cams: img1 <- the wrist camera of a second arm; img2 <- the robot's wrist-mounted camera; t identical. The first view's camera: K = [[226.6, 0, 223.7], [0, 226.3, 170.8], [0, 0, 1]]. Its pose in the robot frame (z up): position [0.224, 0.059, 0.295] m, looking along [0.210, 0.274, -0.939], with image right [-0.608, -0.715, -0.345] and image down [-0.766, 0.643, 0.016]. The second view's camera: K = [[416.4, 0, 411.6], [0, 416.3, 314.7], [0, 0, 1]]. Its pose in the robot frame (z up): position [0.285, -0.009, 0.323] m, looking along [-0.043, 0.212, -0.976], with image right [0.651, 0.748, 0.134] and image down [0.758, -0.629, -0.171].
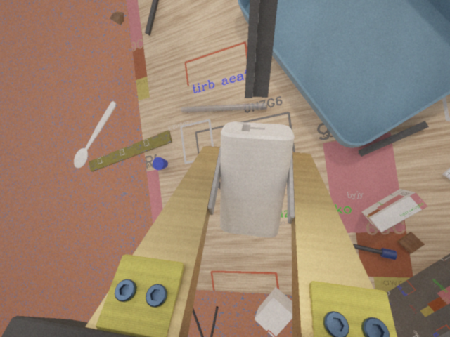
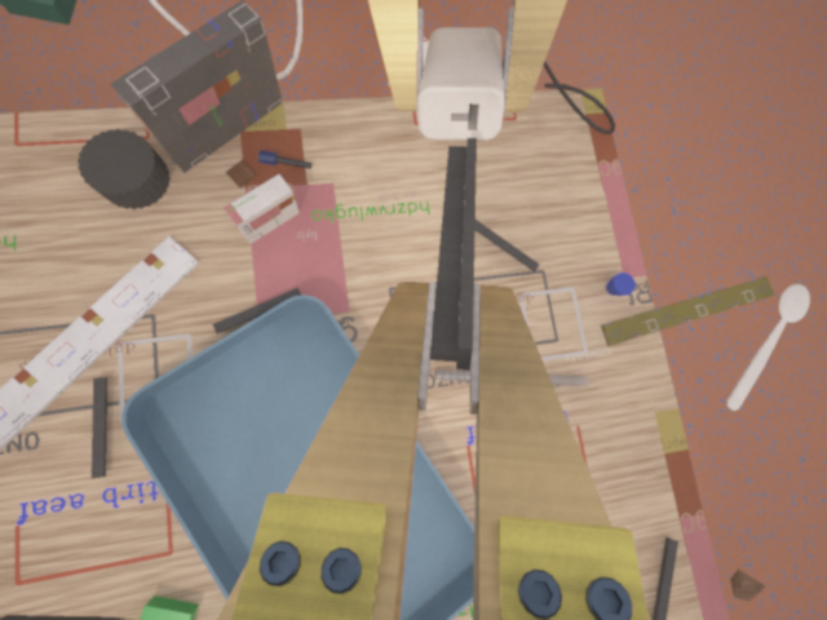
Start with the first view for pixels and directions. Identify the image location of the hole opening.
[253, 128]

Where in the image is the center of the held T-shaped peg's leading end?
[256, 96]

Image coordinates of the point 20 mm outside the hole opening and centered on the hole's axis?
[258, 64]

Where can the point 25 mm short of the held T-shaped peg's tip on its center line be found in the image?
[263, 7]

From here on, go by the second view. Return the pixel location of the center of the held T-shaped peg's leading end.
[462, 150]

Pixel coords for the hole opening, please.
[464, 117]

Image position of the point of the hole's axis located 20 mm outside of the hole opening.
[462, 157]

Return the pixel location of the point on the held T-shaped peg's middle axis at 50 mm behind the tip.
[454, 284]

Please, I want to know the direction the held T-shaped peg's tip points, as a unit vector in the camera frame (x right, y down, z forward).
[0.10, -0.80, 0.59]

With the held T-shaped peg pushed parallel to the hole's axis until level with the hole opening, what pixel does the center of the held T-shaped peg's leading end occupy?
[463, 131]

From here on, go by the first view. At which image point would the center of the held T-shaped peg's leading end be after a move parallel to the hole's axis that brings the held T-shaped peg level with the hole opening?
[254, 124]

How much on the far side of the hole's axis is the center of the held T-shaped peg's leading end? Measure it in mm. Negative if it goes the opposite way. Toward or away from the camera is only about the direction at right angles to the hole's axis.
4.2

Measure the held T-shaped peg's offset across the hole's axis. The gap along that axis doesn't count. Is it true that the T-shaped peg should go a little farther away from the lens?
No

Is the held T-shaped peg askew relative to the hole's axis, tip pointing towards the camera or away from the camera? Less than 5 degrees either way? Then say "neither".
neither
